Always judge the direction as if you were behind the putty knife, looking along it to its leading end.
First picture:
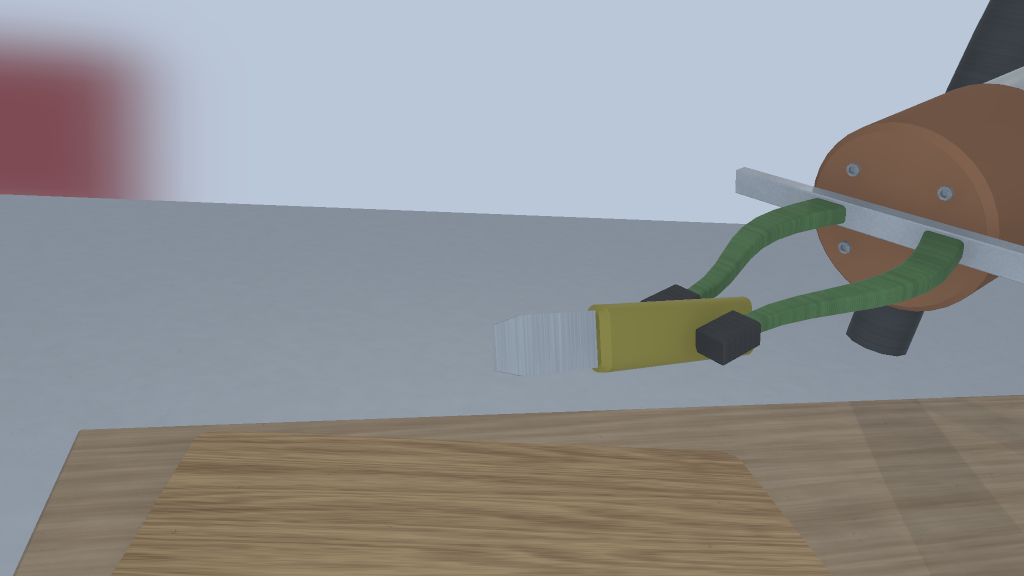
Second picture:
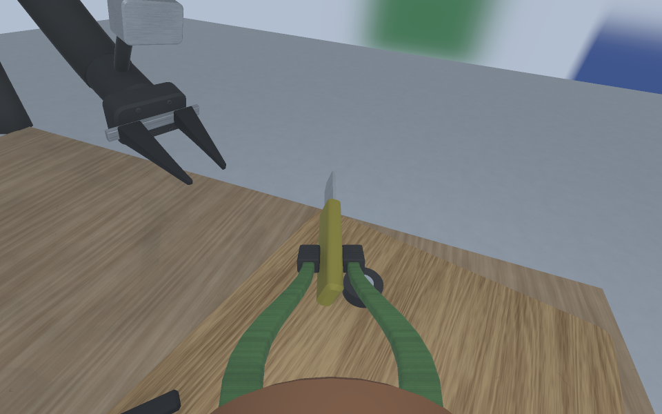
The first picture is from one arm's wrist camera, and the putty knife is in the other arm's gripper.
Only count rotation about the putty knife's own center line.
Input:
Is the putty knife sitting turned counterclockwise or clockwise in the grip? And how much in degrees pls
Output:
Clockwise, 22.1°
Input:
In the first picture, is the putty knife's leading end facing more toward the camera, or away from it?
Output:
Toward
